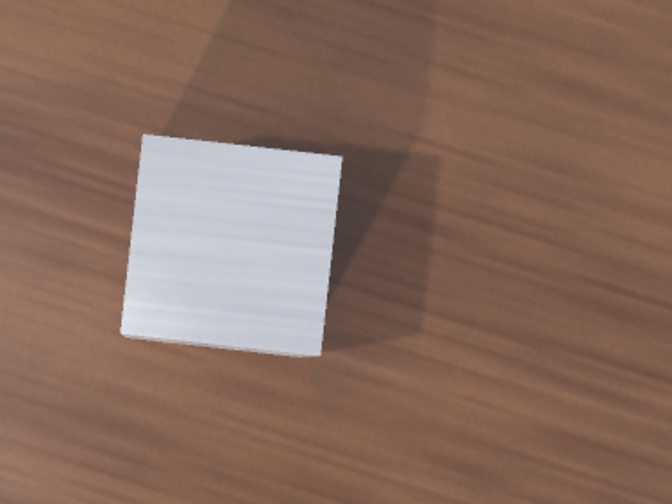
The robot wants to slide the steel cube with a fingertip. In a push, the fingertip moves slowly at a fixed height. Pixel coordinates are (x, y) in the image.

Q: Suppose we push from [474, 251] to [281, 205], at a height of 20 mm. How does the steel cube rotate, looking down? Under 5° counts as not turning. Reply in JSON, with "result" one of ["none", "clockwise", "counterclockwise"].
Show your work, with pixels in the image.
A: In the image, it goes mostly left.
The center of mass is at [226, 253].
The push's line passes above the center of mass.
Pushing left, above the center of mass, turns it counterclockwise.
Answer: {"result": "counterclockwise"}
